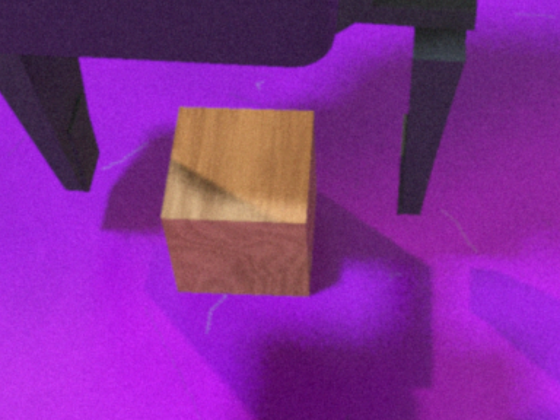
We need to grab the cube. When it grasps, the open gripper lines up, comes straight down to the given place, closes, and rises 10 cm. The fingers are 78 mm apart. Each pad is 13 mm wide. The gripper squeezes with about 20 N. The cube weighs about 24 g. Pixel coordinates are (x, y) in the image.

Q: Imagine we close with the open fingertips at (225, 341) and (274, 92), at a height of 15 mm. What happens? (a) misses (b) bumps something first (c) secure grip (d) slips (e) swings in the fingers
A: c
